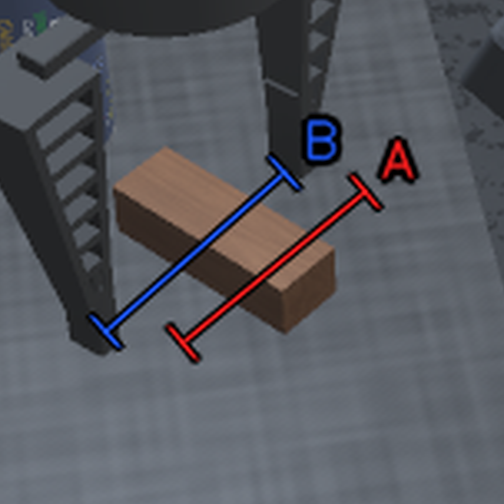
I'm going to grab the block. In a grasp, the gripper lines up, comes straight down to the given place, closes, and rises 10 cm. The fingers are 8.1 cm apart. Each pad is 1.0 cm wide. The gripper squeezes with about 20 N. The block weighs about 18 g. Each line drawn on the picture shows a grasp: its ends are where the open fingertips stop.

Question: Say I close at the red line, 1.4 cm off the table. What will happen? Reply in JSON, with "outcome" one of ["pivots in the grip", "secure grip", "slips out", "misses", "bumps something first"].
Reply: {"outcome": "secure grip"}
